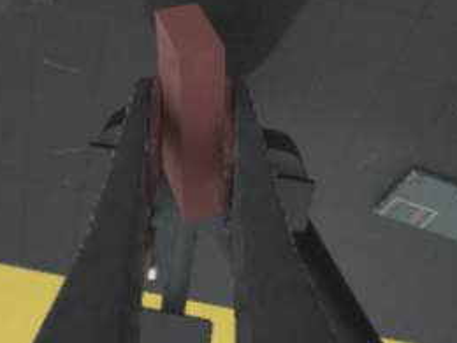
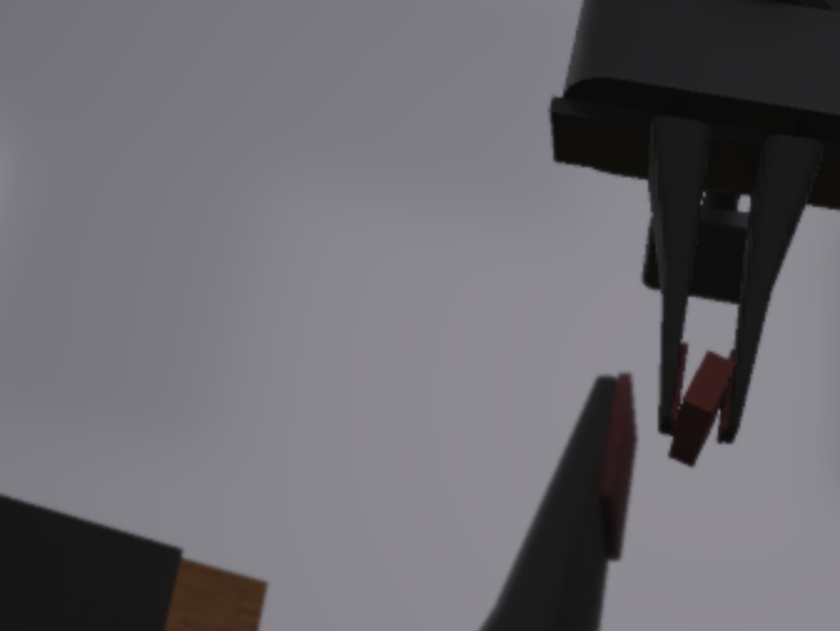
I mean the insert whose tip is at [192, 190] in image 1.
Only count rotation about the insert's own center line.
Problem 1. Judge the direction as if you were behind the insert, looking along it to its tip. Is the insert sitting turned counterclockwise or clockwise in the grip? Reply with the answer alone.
counterclockwise
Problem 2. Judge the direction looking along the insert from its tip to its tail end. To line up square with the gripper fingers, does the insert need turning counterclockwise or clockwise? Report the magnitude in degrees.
counterclockwise, 17°
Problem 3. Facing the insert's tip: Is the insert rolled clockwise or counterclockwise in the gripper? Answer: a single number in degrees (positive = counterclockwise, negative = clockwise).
-17
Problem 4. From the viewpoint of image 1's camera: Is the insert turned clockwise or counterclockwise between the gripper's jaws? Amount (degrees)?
counterclockwise, 17°
